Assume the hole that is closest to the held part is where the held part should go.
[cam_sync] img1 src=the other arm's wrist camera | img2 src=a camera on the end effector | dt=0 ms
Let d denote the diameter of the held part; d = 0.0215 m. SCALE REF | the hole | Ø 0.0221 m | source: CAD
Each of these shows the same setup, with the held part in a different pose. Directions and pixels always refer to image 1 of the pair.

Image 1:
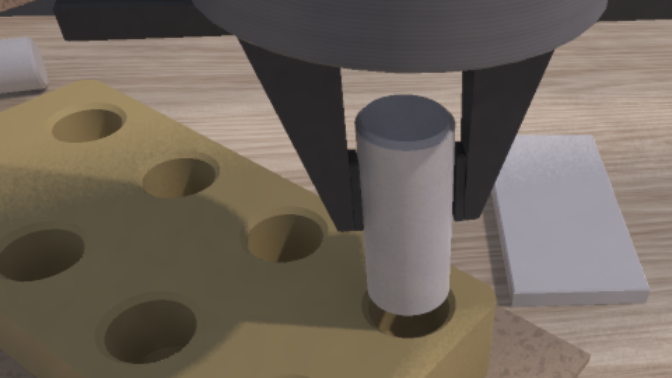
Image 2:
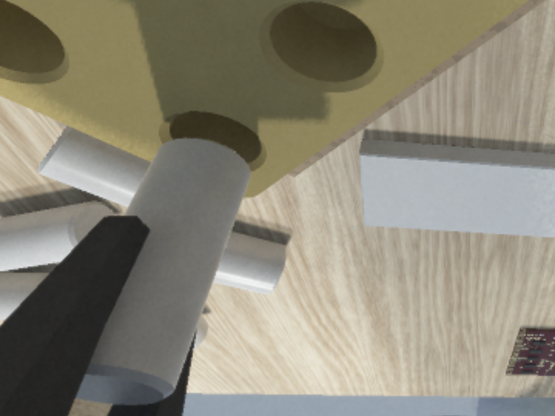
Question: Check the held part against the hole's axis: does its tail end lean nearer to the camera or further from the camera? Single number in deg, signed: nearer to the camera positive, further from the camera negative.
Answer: 0

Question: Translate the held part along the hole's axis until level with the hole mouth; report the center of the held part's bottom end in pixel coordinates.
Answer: (409, 303)

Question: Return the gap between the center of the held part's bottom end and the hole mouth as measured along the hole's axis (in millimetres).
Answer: 5.3

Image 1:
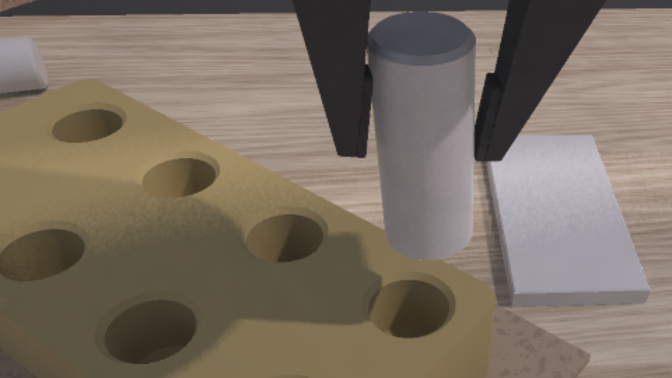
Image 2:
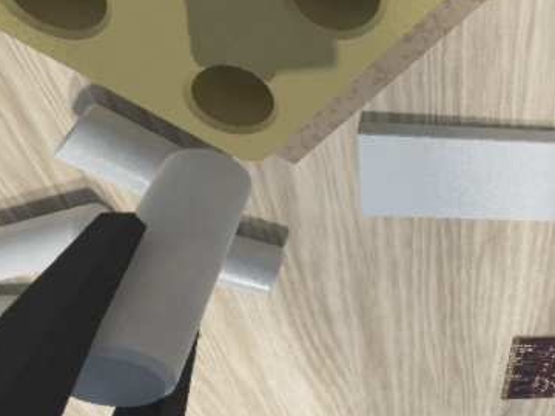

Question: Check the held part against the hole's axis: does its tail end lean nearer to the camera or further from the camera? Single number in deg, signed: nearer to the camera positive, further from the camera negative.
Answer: 0

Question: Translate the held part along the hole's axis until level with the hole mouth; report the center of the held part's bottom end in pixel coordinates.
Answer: (428, 301)

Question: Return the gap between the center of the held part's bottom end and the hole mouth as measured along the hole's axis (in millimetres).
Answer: 23.7

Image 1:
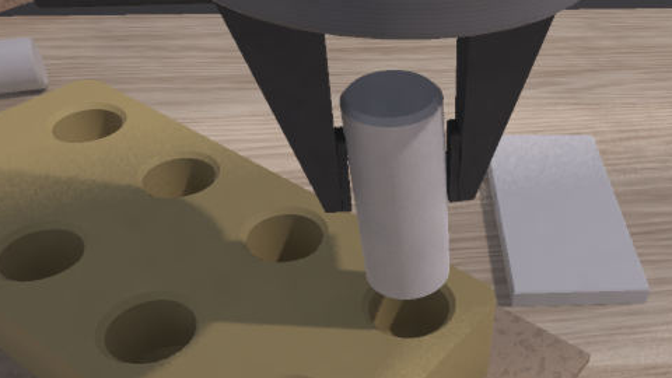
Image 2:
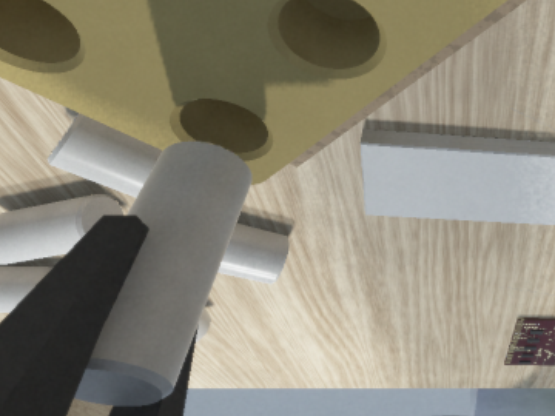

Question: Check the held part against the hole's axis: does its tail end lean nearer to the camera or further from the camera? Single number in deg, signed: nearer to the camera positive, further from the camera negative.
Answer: 1

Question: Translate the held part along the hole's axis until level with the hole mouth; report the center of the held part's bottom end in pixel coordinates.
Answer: (408, 303)

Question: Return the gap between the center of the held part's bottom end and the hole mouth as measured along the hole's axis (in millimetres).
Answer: 11.2

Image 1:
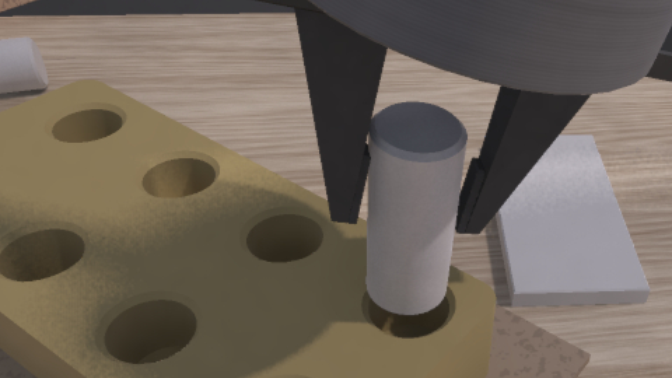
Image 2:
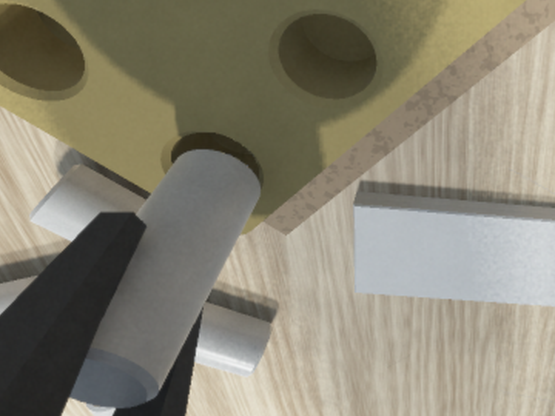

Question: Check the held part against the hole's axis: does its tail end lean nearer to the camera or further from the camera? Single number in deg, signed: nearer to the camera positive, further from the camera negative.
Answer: 3

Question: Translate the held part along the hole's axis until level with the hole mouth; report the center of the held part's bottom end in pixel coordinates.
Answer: (406, 295)

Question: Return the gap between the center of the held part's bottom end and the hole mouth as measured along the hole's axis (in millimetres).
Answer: 3.0

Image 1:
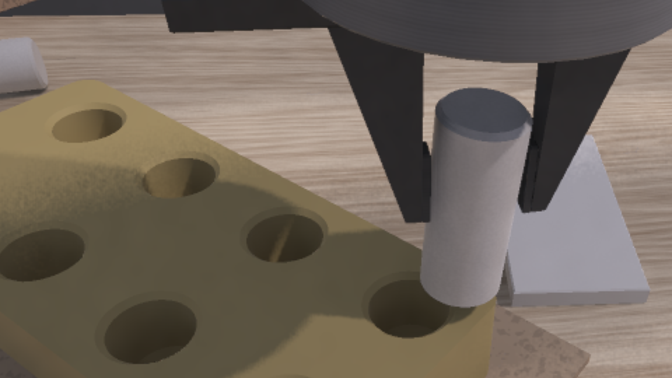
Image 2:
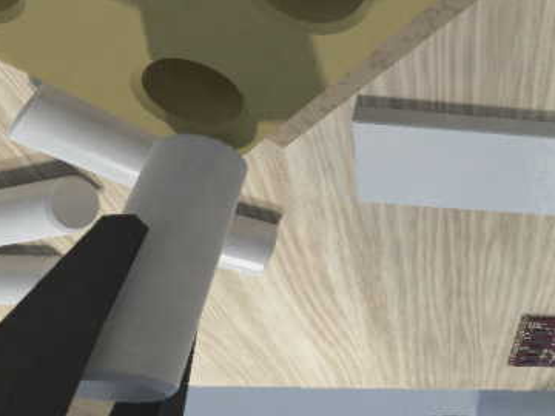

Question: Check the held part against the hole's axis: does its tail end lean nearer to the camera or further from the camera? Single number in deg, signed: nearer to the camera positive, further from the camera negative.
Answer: -1

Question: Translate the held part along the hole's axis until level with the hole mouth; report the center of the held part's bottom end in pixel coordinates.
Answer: (458, 298)

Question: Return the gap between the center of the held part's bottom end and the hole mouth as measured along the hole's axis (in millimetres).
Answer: 6.1

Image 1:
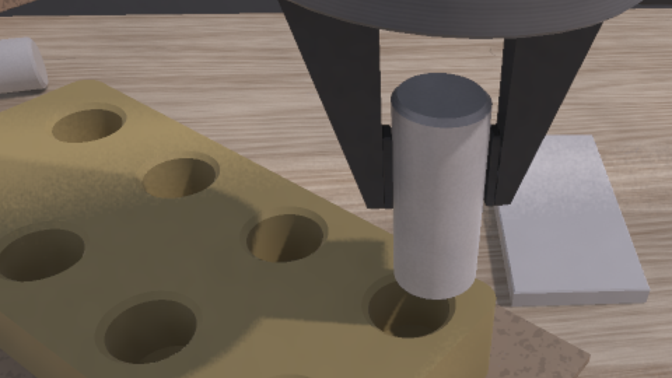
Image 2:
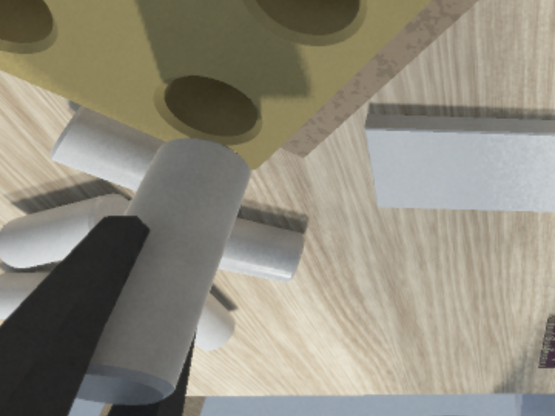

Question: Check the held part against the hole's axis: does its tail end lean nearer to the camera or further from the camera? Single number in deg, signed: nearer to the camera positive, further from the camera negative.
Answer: 0

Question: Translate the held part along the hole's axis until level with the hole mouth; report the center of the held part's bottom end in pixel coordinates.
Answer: (434, 300)

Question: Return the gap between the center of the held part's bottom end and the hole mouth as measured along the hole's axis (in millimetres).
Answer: 10.1
